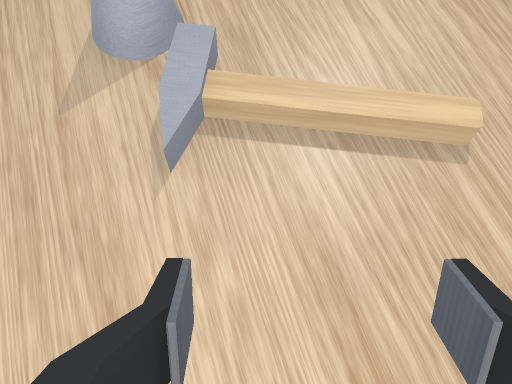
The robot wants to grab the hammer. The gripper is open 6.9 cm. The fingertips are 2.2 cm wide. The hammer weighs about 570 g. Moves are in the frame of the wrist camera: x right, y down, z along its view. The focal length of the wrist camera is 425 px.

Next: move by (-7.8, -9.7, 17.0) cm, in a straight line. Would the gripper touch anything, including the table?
Yes

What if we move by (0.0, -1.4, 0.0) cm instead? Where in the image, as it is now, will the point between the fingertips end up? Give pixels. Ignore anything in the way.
(315, 242)

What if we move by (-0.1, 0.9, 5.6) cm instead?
(293, 280)

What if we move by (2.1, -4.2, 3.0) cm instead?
(363, 151)

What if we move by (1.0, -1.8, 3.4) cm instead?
(330, 219)
